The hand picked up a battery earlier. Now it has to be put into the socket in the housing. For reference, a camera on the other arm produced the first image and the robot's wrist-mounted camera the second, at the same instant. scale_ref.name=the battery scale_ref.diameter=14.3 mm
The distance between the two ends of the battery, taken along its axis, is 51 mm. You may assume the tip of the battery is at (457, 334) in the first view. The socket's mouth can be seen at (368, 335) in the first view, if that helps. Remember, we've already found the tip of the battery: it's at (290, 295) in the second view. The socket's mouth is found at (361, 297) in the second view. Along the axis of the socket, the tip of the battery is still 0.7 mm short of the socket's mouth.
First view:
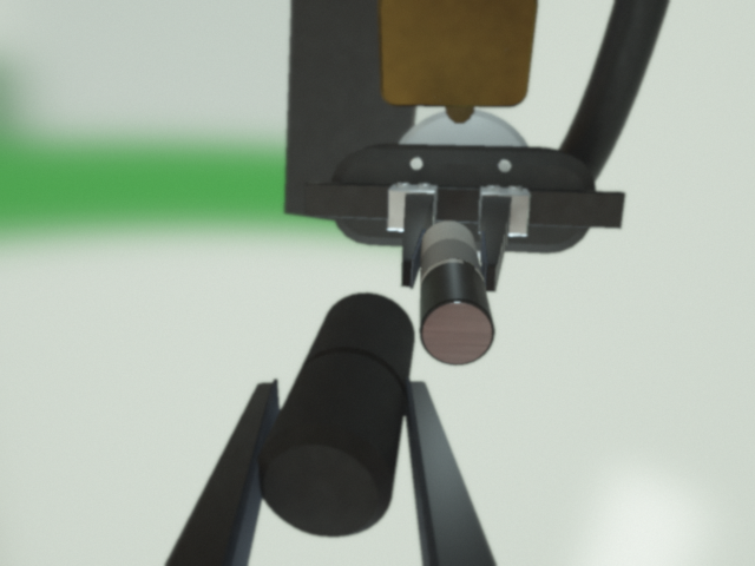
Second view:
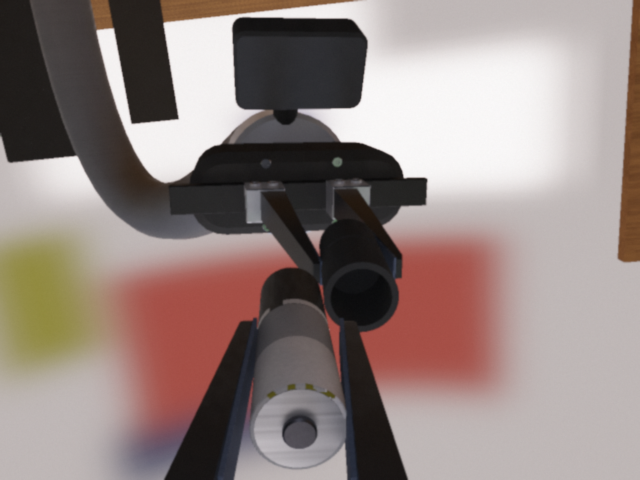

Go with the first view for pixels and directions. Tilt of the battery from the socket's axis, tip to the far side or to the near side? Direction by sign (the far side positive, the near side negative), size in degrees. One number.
0
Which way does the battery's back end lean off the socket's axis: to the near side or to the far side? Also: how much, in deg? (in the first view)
0°
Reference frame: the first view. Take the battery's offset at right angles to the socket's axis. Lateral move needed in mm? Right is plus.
-17 mm
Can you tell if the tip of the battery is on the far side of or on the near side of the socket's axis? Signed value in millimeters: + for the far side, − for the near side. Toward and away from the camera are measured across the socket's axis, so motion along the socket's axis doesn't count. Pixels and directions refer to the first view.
-3
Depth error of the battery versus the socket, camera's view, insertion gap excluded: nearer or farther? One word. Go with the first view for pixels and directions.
nearer
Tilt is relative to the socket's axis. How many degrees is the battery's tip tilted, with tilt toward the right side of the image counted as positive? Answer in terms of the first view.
3°
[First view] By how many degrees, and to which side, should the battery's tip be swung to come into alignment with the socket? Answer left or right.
3 degrees, left
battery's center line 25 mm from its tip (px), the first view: (451, 282)
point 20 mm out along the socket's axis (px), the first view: (380, 294)
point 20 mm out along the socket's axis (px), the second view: (371, 337)
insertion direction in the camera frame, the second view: [-0.01, -0.28, 0.96]
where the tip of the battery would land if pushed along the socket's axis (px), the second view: (291, 294)
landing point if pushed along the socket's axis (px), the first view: (457, 335)
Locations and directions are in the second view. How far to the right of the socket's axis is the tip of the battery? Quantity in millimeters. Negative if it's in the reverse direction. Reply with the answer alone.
-17
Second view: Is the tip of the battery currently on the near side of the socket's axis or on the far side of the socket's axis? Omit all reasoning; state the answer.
near side
